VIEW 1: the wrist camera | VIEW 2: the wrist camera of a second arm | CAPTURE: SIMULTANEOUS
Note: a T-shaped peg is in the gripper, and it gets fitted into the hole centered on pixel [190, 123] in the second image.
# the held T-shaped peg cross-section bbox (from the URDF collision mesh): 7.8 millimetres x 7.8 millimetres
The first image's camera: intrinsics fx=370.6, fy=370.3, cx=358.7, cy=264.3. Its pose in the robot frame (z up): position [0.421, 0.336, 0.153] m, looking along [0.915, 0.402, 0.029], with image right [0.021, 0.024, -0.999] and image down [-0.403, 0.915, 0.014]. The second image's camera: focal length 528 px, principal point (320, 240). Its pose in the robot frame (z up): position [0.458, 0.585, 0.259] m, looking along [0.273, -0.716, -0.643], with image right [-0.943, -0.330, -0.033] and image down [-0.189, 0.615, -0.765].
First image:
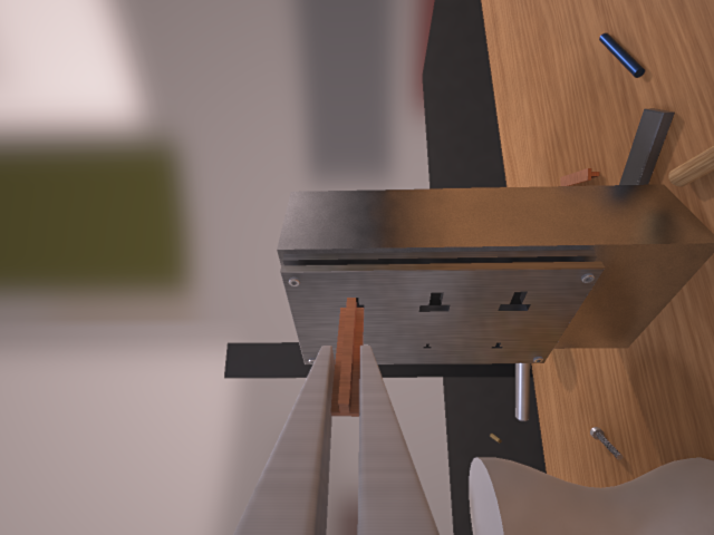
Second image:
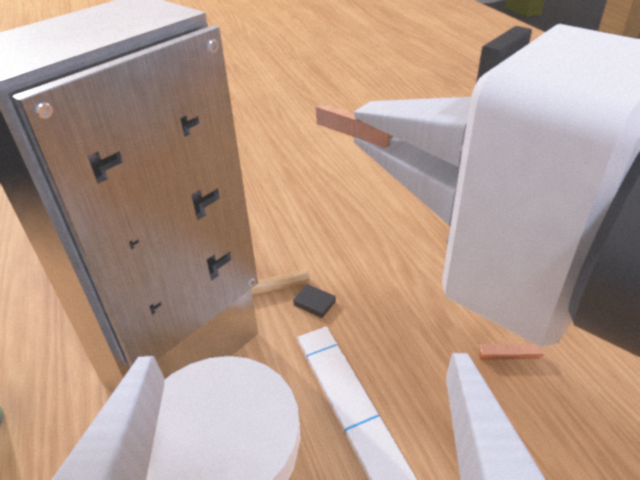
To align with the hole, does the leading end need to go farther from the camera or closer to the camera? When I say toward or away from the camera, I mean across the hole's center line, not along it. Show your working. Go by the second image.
The second image: leading end at (322, 111), hole at (190, 123)
The first image: leading end at (352, 304), hole at (355, 303)
Let g be the gap along the axis, d the offset away from the second image's camera, and s the offset downward in the second image
s ≈ -24.3 mm
In the second image it looks 45.7 mm out along the axis: 0.66 g + 0.75 d + 0.06 s = 45.7
In the first image it looks 0.5 mm out along the axis: 0.78 g - 0.51 d + 0.35 s = 0.5
Solving: g = 33.4 mm, d = 33.5 mm
Answer: closer
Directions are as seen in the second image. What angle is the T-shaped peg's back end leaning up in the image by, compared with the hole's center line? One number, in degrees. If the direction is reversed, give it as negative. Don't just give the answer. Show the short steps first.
Leading end at (322, 111)
30 mm back along its center line: (381, 131)
If it were straight, that would be at (381, 133)
The difference has a component of 1.9 px up in the image
At about 2.68 px/mm, that's 1.9 / 2.68 = 0.7 mm
Its back end leans asin(0.7 / 30) = 1° that way, so its leading end points down in the image
Answer: 1
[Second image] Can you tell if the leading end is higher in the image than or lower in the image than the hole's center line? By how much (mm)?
higher, 24.3 mm
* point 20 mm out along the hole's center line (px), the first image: (354, 339)
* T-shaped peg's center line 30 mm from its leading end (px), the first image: (345, 391)
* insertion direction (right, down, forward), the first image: [0.01, -0.71, 0.70]
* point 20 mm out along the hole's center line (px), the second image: (223, 139)
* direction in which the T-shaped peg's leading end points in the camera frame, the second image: [-0.75, -0.38, 0.54]
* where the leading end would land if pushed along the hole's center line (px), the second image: (265, 90)
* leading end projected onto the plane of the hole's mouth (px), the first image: (354, 237)
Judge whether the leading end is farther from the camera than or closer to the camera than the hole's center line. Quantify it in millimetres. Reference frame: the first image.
closer, 41.4 mm
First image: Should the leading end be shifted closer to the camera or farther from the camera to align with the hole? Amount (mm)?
farther, 41.4 mm
